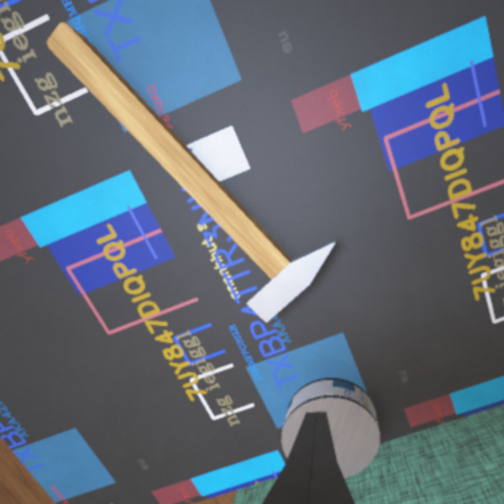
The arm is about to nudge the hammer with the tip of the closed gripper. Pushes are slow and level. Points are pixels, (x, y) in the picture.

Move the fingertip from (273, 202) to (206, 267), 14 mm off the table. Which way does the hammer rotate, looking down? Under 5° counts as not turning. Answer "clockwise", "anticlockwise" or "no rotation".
anticlockwise
